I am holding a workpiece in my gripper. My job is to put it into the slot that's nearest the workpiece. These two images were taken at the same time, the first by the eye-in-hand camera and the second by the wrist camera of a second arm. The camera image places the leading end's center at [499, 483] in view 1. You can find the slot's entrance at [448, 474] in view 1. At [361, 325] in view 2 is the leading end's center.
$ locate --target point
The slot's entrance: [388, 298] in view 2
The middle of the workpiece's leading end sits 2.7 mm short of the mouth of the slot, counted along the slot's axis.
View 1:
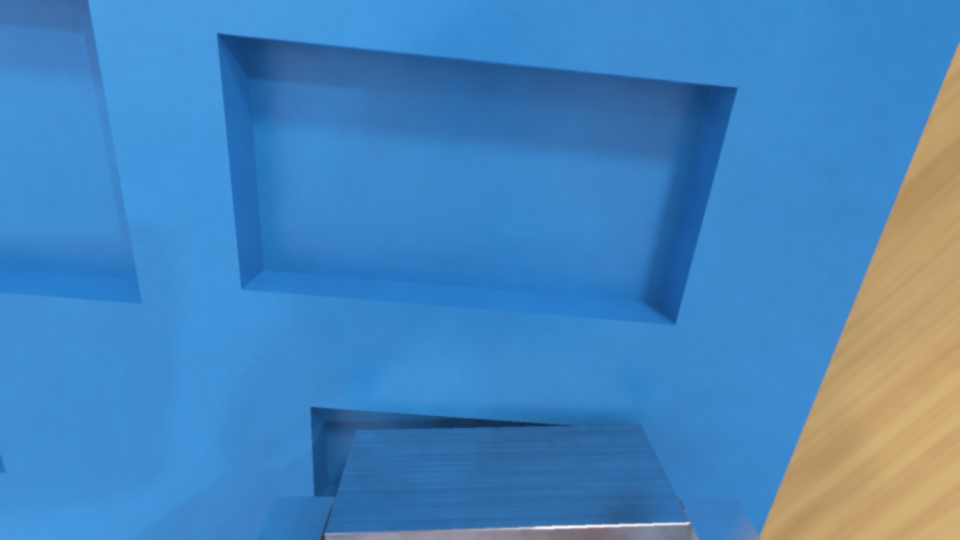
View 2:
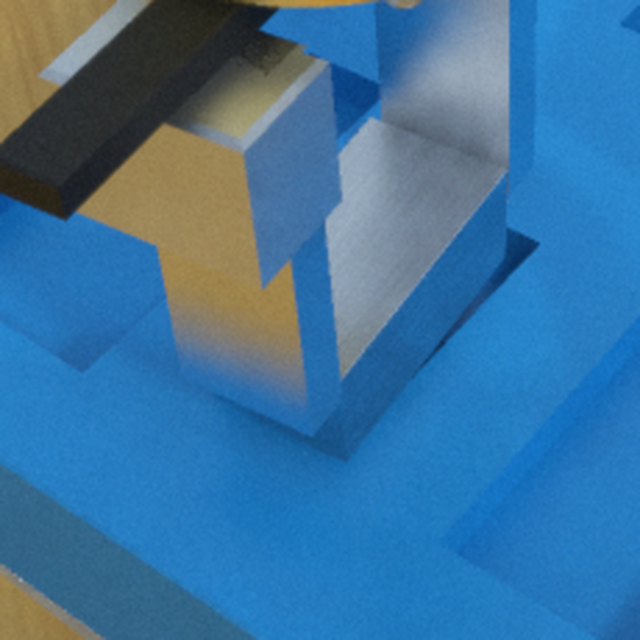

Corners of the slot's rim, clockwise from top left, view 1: [310, 406], [592, 427], [570, 534], [315, 518]
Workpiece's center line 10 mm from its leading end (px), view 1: [502, 530]
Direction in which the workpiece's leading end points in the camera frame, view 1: [-0.04, -0.37, 0.93]
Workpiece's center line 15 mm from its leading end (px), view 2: [357, 264]
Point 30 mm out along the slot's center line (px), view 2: [386, 167]
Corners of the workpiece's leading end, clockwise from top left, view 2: [374, 203], [505, 256], [346, 463], [212, 397]
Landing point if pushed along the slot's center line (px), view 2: [361, 336]
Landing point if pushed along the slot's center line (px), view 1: [498, 472]

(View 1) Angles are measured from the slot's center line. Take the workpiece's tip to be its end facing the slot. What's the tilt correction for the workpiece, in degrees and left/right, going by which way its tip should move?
2° right

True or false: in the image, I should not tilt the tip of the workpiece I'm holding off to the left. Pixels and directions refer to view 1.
True

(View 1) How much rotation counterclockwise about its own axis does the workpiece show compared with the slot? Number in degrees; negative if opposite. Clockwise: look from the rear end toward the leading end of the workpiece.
5

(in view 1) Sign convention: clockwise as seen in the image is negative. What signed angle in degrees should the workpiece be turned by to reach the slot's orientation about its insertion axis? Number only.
-5

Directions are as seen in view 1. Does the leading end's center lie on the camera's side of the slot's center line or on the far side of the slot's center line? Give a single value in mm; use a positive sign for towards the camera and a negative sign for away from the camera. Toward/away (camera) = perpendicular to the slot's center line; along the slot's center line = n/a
0.8

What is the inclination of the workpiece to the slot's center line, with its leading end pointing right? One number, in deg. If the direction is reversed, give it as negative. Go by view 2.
1
